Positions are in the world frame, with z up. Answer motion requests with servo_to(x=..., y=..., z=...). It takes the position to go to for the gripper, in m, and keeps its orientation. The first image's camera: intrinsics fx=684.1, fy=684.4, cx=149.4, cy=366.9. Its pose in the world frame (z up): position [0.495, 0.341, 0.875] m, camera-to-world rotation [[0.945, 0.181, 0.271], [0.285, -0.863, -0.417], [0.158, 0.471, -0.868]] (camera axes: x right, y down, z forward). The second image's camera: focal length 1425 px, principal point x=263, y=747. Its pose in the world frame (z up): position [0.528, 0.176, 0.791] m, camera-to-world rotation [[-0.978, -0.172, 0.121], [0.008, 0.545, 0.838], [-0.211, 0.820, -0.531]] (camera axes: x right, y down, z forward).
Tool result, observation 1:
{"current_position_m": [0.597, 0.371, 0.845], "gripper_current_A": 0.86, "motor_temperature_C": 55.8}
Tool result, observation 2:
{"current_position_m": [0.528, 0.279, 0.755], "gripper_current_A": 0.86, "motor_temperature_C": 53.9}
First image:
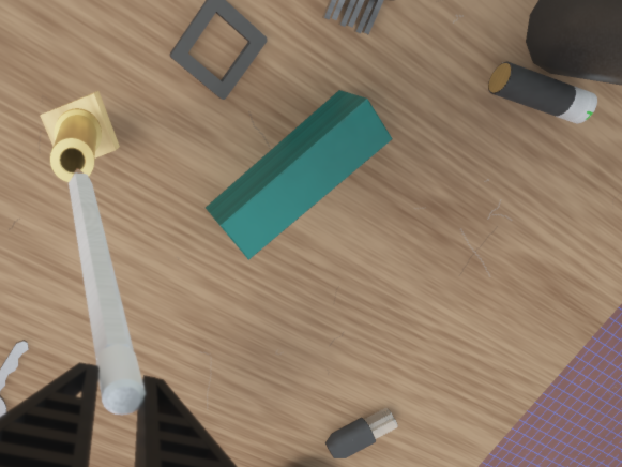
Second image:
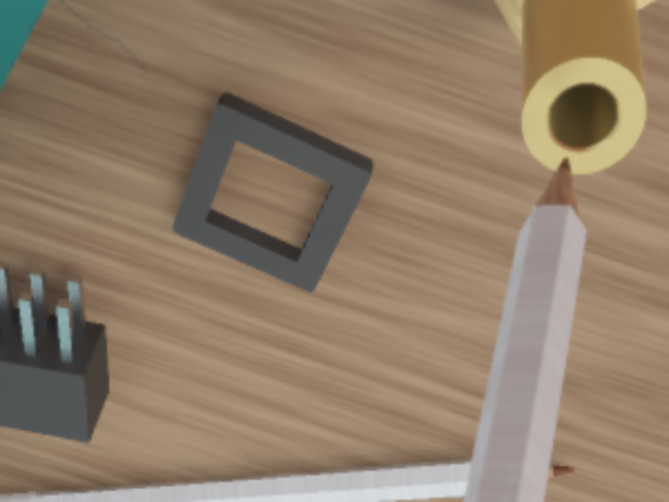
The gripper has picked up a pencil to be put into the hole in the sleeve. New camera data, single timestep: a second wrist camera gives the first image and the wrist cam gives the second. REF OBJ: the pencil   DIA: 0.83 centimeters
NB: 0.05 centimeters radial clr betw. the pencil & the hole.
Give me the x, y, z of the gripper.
[0.528, 0.279, 0.755]
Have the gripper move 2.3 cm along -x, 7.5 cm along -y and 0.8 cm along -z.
servo_to(x=0.505, y=0.204, z=0.747)
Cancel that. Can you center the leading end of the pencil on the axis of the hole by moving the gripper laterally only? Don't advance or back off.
servo_to(x=0.526, y=0.279, z=0.755)
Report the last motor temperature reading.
53.9 C
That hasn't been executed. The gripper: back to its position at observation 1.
servo_to(x=0.597, y=0.371, z=0.845)
